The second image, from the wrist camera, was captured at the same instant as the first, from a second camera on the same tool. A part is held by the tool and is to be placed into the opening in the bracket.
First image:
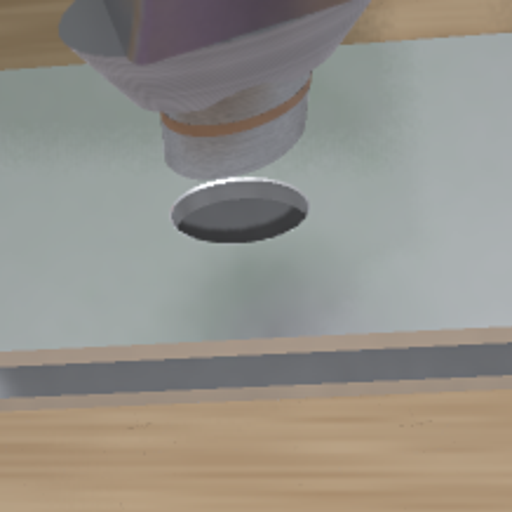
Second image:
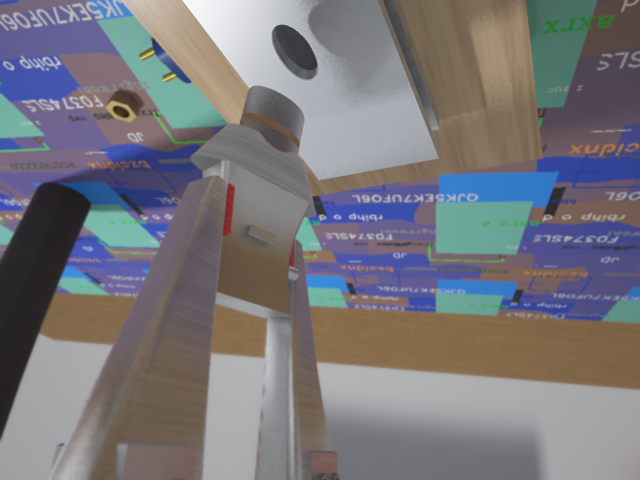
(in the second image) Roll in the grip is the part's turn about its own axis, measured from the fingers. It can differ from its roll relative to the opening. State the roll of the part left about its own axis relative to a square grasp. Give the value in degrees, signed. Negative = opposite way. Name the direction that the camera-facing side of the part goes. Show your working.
Across its leading end, its midline runs from (252, 87) to (301, 119)
Square in the fingers, that would run from (260, 83) to (293, 122)
So it's rolled about 21° left
=> 21
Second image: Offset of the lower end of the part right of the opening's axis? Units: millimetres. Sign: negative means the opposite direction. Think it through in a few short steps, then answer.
Leading end at (277, 103), opening at (295, 54)
Gap along the axis ≈ 21.0 mm
Pushed straight in, it lands at (288, 60)
Its miss has a component of 5.4 px left
Scale that way ≈ 2.89 px/mm
Offset = 5.4 / 2.89 = 1.9 mm
=> -1.9
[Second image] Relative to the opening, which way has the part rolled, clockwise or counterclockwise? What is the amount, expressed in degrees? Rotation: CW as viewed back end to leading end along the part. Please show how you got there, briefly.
Across its leading end, its midline runs from (252, 87) to (301, 119)
Matched to the opening, that would run from (260, 83) to (293, 122)
So it's rolled about 21° counterclockwise
=> counterclockwise, 21°
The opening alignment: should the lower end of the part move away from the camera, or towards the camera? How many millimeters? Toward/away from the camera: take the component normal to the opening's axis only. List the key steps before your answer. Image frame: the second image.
The second image: leading end at (277, 103), opening at (295, 54)
The first image: leading end at (235, 143), opening at (239, 210)
Let g be the gap along the axis, d the offset away from the second image's camera, and s the offset to the right in the second image
s ≈ -1.9 mm
In the second image it looks 16.3 mm out along the axis: 0.65 g + 0.76 d + 0.01 s = 16.3
In the first image it looks 9.4 mm out along the axis: 0.6 g - 0.6 d + 0.54 s = 9.4
Solving: g = 20.9 mm, d = 3.6 mm
=> towards, 3.6 mm
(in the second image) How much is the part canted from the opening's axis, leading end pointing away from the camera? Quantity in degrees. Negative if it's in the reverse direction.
-8
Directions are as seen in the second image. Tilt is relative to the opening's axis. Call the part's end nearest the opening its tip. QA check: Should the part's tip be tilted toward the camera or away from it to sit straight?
The tip should be tilted 8° away from the camera.
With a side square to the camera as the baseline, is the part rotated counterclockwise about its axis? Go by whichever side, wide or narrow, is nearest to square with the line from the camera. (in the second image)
no
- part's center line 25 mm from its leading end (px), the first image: (237, 22)
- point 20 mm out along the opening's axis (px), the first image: (226, 128)
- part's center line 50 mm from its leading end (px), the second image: (246, 243)
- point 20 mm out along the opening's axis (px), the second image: (285, 95)
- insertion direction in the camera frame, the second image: [0.14, -0.87, 0.47]
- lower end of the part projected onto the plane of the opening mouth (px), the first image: (247, 228)
